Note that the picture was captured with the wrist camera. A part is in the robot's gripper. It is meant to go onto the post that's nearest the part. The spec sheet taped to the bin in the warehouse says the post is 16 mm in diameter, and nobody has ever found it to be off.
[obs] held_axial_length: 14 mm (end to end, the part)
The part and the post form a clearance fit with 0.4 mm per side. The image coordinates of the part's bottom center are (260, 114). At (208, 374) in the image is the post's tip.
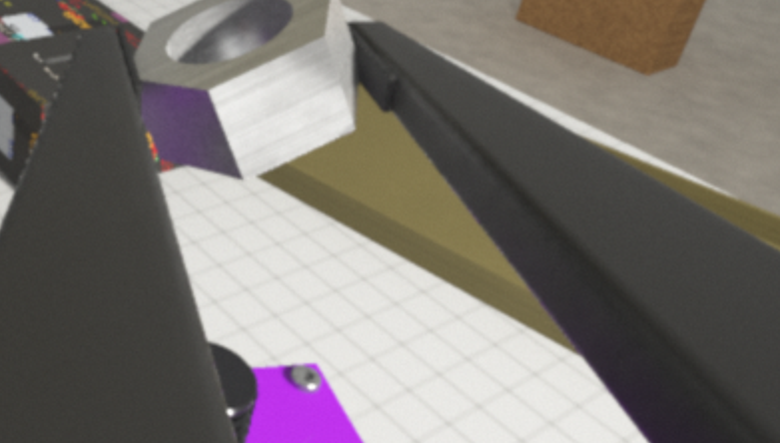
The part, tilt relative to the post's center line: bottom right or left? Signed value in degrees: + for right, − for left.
27
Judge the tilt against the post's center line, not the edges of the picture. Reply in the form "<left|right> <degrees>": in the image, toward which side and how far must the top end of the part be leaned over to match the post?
right 27
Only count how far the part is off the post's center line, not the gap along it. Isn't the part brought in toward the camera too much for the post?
No
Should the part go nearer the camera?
Yes
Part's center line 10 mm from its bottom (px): (237, 52)
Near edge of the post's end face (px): (201, 408)
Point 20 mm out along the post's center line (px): (230, 272)
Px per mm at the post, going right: 6.7
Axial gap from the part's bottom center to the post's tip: 45.4 mm
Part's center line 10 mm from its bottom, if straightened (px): (274, 47)
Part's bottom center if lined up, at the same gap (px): (263, 122)
